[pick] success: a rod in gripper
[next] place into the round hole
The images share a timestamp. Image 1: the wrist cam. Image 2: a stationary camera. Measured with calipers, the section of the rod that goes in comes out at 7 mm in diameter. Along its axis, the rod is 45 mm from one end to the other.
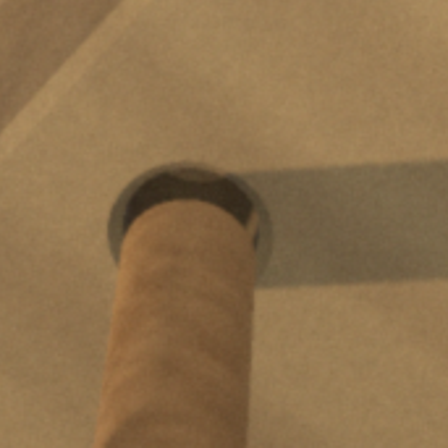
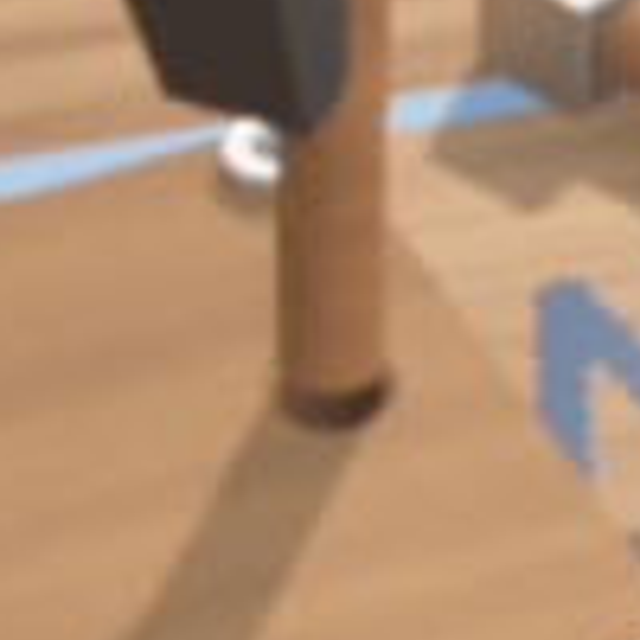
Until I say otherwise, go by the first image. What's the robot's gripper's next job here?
It's lined up and straight, so guide it straight in.
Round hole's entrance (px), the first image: (190, 235)
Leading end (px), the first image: (188, 259)
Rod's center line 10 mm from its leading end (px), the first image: (178, 365)
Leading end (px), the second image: (330, 355)
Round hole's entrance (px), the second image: (329, 385)
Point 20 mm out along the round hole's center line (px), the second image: (330, 140)
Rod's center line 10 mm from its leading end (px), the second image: (331, 233)
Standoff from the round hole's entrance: 2.6 mm
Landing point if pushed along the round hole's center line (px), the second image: (330, 386)
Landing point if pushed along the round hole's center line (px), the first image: (190, 234)
